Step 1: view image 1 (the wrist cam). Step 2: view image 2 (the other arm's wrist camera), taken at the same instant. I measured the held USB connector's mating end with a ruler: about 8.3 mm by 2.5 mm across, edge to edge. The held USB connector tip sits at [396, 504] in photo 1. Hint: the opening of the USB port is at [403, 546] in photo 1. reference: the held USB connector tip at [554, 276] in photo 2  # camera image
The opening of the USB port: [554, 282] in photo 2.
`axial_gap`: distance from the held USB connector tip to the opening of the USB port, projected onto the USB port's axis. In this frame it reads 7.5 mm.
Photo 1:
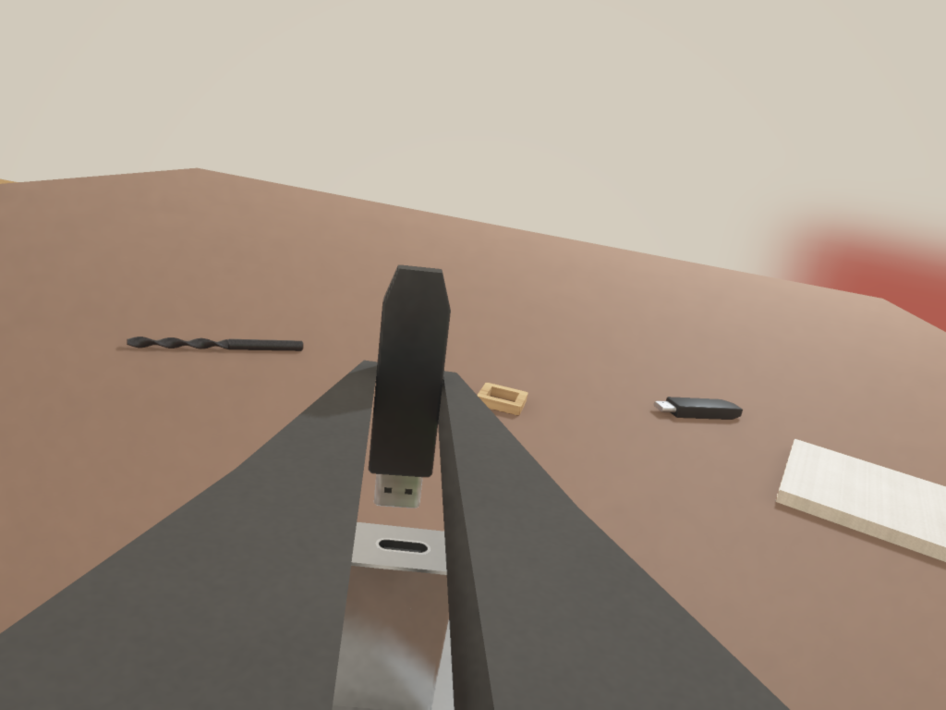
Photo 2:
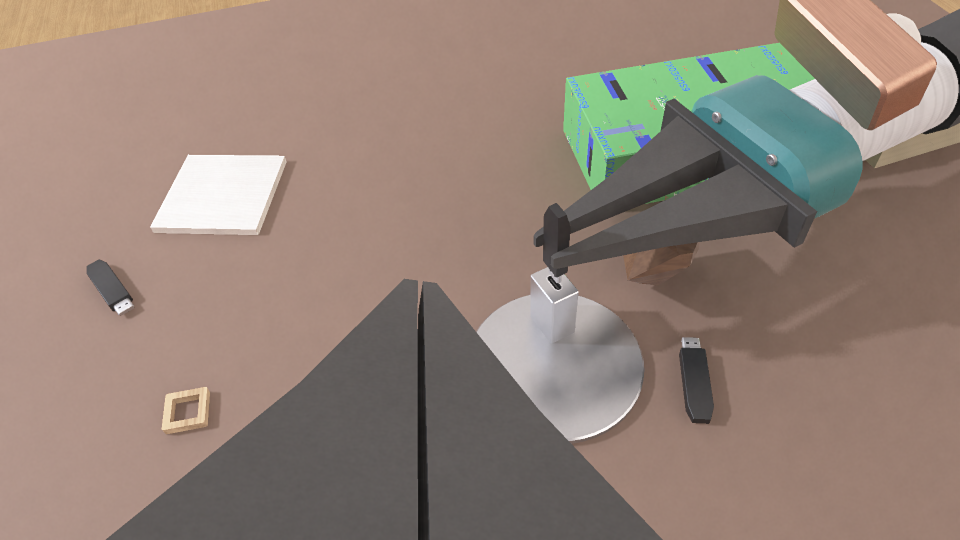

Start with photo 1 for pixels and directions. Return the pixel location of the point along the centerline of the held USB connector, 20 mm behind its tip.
[407, 400]

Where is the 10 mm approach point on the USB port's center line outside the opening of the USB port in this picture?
[411, 497]

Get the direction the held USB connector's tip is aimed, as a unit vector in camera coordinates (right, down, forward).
[-0.12, 0.96, 0.27]

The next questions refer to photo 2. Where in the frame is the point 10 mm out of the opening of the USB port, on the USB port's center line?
[555, 268]

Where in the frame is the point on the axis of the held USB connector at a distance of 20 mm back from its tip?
[555, 247]

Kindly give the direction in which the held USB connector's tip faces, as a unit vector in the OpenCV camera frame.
[0.06, 0.60, 0.80]

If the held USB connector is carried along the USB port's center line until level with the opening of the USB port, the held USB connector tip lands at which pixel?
[554, 287]

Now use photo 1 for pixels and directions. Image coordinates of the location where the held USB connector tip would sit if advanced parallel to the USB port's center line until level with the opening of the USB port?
[391, 540]

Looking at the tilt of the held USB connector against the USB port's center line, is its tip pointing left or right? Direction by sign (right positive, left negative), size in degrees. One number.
3

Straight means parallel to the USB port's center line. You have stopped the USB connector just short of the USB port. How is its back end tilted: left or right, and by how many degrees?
Left, 3°

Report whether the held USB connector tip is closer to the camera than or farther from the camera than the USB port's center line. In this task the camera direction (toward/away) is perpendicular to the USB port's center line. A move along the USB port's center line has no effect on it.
Farther

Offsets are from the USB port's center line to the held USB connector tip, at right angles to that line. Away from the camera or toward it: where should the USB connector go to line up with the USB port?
Toward it

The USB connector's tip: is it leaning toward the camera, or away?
toward

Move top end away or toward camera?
toward

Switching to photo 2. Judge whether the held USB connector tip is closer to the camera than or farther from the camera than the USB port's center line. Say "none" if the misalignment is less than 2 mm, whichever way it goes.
Closer

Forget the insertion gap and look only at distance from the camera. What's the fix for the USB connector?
Move it away from the camera.
